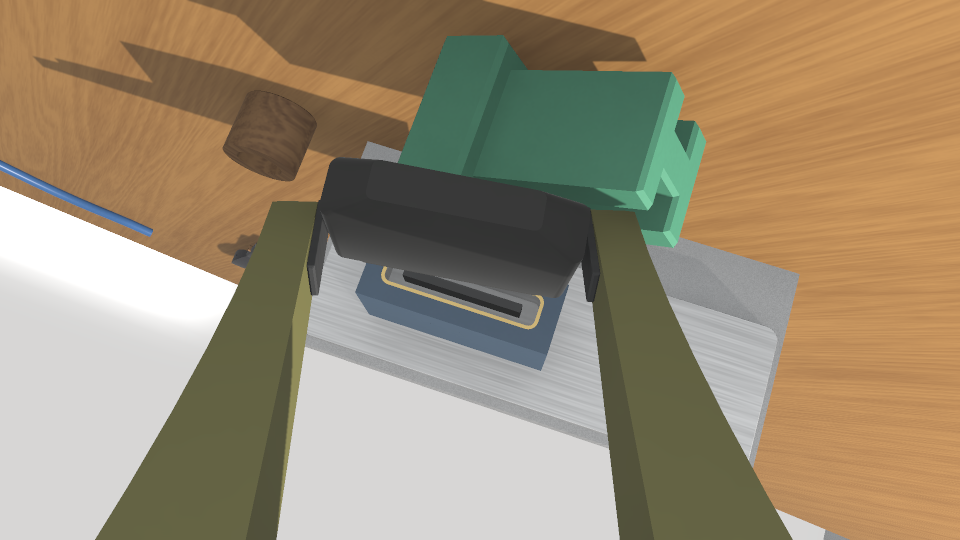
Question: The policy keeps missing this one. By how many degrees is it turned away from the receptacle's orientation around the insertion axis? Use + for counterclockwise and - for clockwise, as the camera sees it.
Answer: 8°

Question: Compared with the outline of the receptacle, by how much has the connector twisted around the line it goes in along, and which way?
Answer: Anticlockwise, 8°.

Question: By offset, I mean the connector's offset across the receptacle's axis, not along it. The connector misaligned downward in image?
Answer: Yes

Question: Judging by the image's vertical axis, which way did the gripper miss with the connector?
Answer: Down

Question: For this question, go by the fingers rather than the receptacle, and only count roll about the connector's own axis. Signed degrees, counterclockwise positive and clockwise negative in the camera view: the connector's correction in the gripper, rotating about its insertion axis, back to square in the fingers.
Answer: 10°

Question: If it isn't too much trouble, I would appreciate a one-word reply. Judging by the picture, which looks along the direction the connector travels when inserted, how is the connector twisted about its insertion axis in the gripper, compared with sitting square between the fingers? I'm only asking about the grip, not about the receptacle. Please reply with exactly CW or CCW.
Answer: CW

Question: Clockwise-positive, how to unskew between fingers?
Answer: -10°

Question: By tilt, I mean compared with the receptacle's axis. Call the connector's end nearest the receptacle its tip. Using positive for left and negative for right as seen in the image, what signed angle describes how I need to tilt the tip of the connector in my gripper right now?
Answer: -4°

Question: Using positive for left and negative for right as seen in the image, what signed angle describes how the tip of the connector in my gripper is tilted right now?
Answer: 4°

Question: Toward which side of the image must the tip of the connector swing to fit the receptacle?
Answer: Right

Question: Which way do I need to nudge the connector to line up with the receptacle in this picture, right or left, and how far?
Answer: Right, 0.8 mm

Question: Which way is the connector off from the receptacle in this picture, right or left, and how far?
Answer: Left, 0.8 mm
